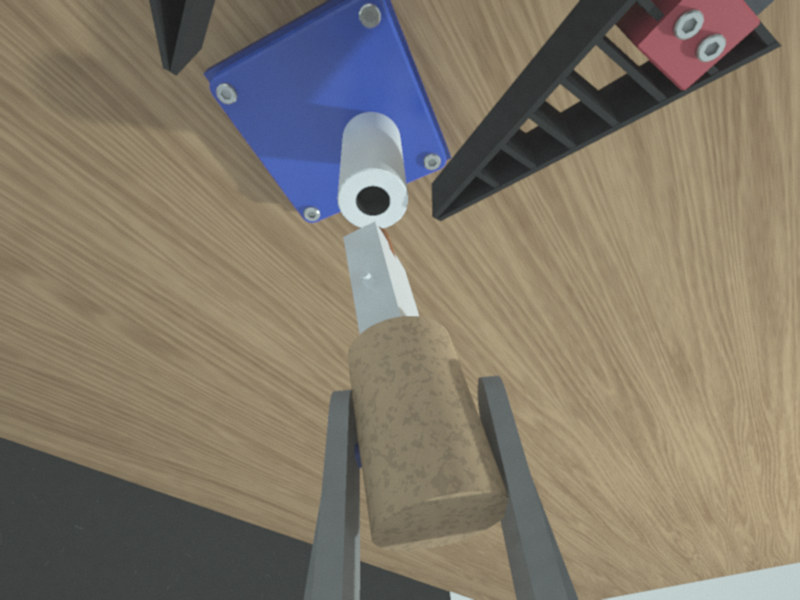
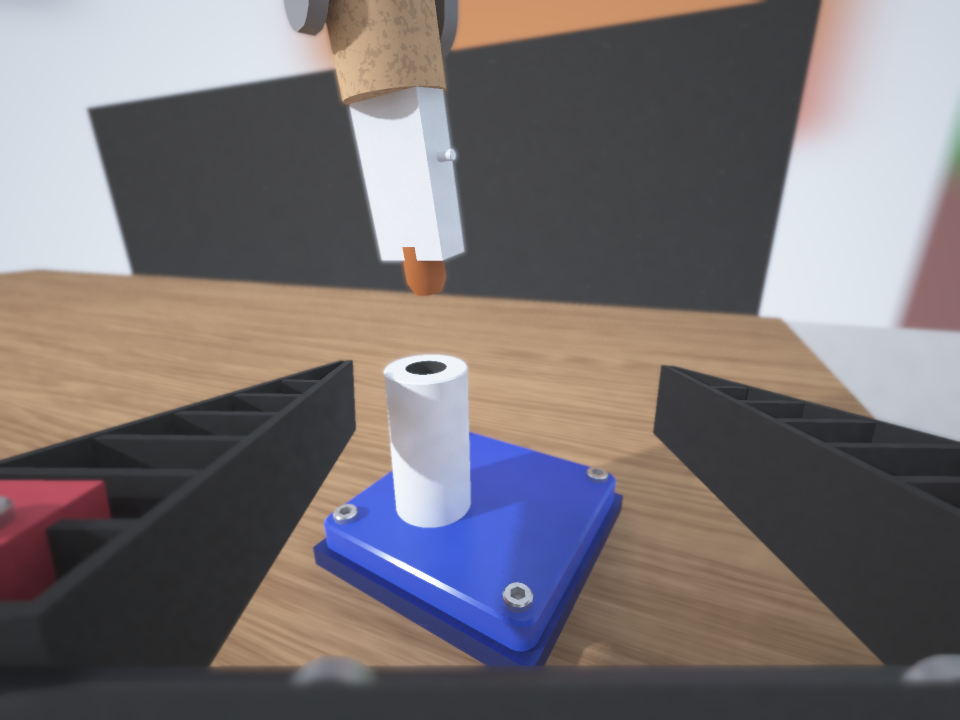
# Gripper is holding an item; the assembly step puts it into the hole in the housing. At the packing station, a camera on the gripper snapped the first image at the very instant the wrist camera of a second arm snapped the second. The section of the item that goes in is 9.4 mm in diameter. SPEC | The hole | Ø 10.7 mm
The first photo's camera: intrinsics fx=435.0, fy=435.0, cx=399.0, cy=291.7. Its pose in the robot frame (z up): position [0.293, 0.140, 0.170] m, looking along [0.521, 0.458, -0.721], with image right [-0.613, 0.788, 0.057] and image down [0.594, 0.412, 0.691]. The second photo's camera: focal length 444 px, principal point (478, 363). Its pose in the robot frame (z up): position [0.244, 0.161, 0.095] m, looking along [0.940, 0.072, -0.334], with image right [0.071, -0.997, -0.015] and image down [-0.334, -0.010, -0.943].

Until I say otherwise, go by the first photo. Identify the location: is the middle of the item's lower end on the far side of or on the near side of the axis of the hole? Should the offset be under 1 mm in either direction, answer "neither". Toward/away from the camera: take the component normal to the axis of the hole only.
near side
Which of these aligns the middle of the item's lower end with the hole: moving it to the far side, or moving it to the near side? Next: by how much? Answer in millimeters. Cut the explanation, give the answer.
far side, 2.1 mm
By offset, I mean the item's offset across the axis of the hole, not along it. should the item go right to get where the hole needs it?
yes
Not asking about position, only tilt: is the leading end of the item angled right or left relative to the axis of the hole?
left
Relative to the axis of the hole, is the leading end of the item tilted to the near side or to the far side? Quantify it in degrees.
far side, 1 degree
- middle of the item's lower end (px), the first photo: (370, 234)
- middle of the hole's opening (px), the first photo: (373, 201)
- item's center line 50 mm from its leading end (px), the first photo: (409, 390)
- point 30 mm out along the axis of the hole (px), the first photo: (374, 265)
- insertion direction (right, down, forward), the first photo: [-0.06, -0.69, 0.72]
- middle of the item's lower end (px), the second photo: (428, 292)
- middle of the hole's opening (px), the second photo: (426, 367)
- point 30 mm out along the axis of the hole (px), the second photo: (419, 247)
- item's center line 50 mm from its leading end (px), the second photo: (385, 42)
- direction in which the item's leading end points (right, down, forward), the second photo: [0.12, 0.91, 0.41]
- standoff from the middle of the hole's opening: 19.7 mm
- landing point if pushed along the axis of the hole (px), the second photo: (432, 369)
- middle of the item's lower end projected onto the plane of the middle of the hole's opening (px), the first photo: (370, 195)
